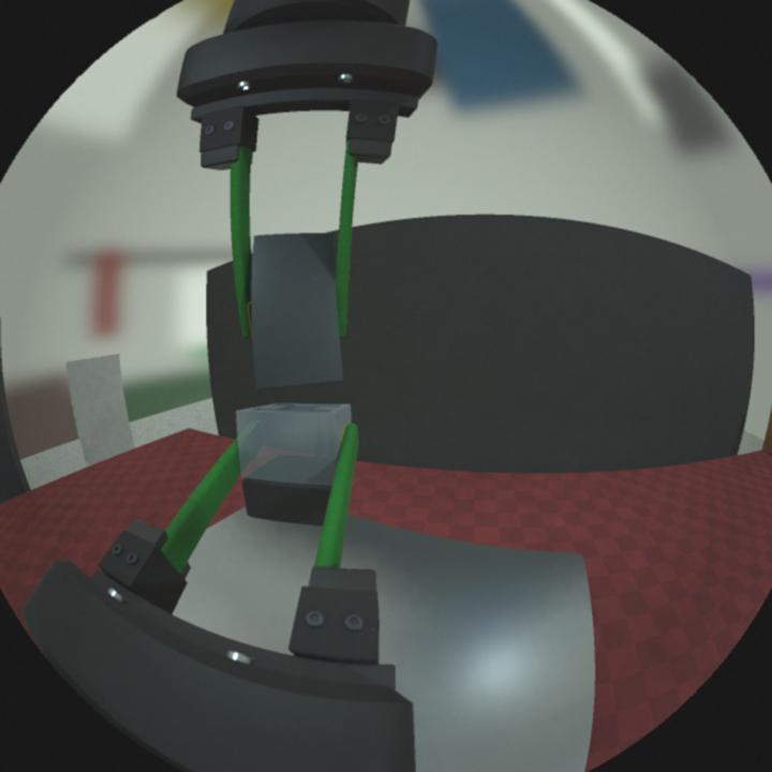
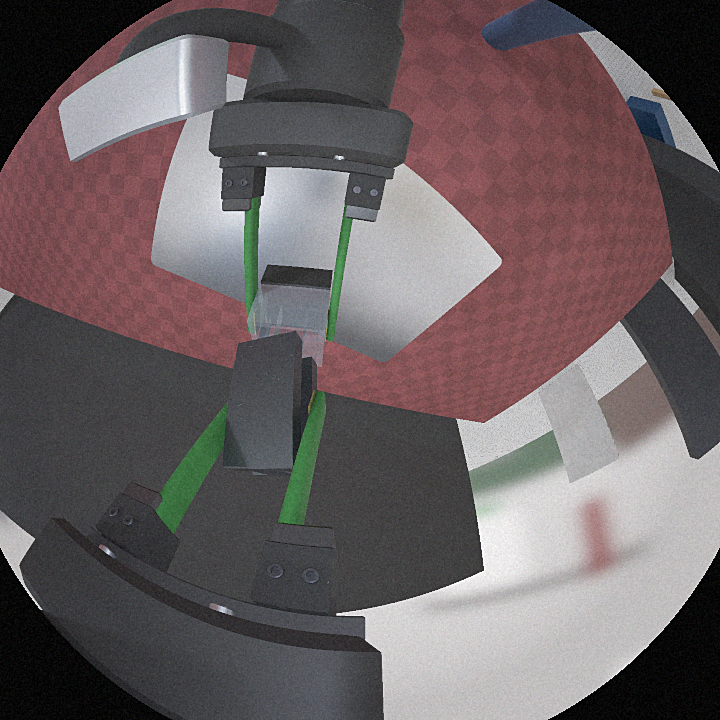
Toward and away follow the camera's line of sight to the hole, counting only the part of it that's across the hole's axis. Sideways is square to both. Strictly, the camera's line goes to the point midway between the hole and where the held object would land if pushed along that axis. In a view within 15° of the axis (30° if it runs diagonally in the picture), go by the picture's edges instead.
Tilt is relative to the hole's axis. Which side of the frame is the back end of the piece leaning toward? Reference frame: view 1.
Left
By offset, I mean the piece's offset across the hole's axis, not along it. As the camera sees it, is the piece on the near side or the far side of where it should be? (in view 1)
the near side
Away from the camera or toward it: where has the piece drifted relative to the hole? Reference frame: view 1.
Toward it
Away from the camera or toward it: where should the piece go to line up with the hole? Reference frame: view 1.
Away from it
